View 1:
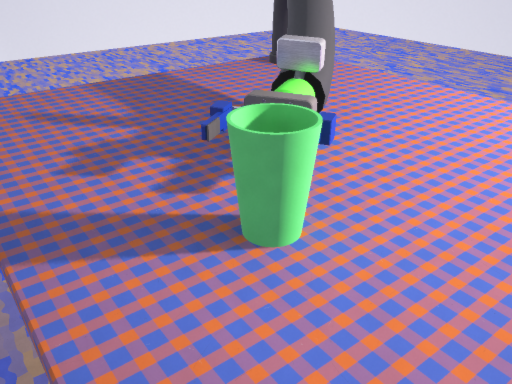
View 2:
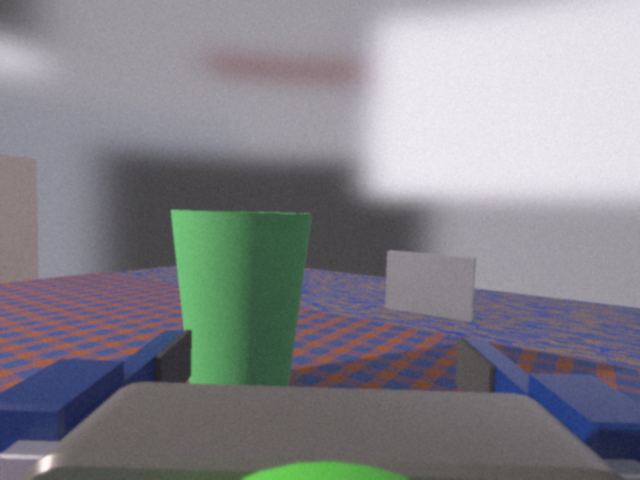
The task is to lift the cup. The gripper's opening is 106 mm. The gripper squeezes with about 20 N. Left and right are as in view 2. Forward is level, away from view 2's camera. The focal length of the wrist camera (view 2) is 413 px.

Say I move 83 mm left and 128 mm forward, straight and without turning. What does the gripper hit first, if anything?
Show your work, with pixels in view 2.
Path of the gripper's tip: (324, 356) to (205, 290)
Height above the table: 56 mm to 56 mm
After 122 mm, a finger hits the cup at (300, 293).
Answer: The cup
